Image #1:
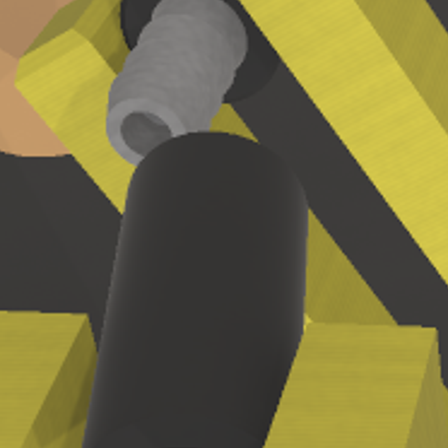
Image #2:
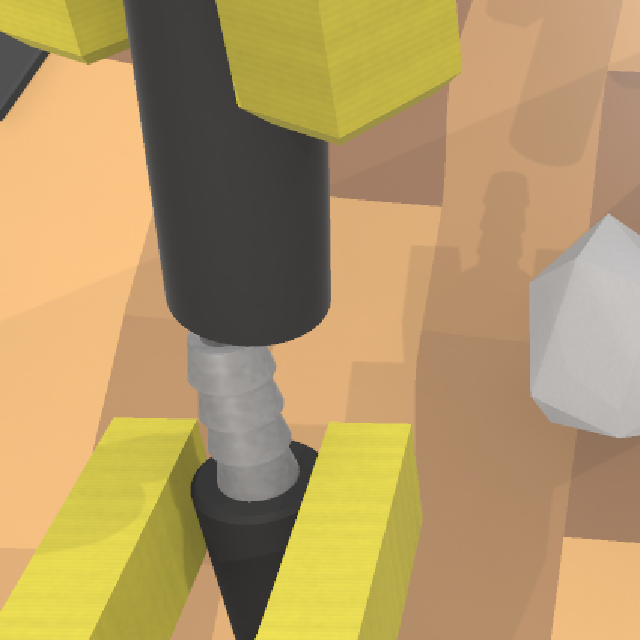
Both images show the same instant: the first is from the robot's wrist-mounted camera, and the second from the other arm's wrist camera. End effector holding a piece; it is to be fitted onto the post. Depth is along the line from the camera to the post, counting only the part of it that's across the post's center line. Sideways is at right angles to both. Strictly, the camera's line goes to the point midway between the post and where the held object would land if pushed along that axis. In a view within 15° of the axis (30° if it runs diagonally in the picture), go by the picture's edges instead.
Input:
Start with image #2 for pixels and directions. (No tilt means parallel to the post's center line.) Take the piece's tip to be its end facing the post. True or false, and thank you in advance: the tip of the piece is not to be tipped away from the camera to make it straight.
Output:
True
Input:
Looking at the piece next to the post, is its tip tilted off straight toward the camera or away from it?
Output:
Its tip is tilted off away from the camera.
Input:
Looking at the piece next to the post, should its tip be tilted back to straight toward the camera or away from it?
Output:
Its tip should be tilted back toward the camera.
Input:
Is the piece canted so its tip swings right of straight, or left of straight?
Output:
Left
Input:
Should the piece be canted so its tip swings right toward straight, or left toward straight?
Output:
Right
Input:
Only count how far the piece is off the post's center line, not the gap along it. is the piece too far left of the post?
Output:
no
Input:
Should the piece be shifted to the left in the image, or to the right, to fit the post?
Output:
It should be shifted to the left.
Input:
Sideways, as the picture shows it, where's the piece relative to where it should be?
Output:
Too far right
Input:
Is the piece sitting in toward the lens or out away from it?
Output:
in
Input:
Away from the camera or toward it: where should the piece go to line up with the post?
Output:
Away from it
